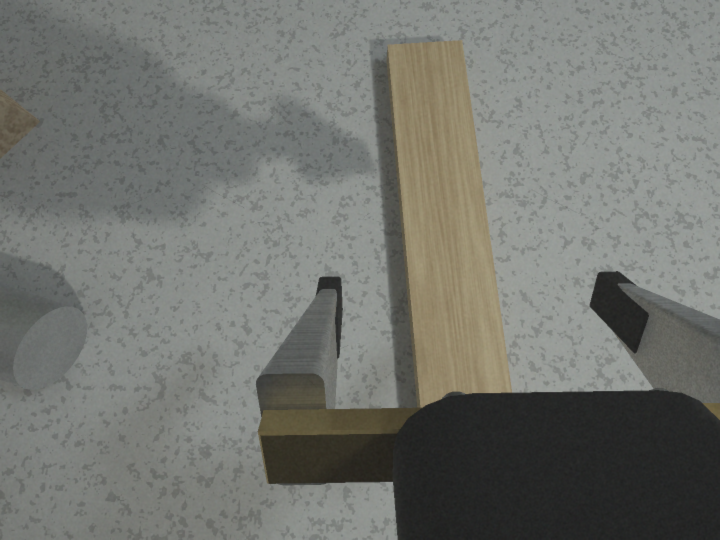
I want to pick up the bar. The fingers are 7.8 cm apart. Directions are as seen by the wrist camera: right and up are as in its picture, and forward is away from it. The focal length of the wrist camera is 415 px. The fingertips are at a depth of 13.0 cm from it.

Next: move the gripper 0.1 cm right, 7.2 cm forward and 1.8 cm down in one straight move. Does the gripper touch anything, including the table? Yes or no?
No

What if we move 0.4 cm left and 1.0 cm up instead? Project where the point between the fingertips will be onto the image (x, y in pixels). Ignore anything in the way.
(454, 258)

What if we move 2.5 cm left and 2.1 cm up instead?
(387, 223)

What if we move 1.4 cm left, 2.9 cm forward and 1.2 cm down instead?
(410, 319)

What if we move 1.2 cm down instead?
(467, 329)

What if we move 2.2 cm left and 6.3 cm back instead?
(432, 312)

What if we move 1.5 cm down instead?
(467, 339)
